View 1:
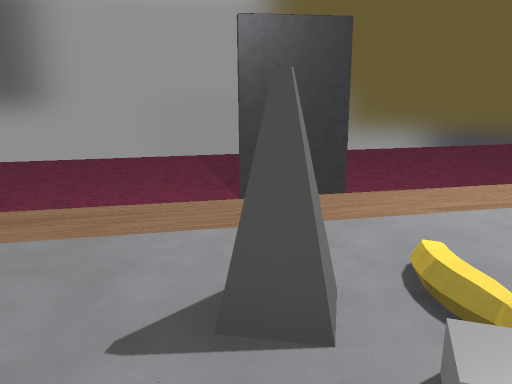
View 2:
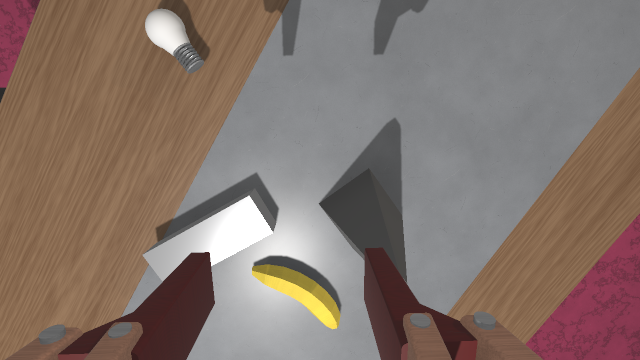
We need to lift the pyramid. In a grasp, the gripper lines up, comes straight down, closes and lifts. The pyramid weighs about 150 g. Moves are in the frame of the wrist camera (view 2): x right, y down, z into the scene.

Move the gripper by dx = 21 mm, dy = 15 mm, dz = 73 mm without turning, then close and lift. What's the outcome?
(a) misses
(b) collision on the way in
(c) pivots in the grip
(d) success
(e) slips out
b

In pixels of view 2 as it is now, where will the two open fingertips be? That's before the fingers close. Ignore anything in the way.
[288, 264] and [380, 262]

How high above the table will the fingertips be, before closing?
105 mm
